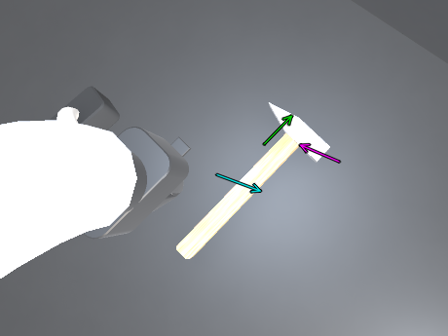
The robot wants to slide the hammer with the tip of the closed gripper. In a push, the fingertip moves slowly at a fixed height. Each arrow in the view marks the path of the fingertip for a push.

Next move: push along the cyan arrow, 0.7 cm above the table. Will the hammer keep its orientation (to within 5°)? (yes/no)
no

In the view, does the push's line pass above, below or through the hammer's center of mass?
Below it

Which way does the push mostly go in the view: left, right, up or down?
right

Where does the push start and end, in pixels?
From [216, 174] to [260, 190]
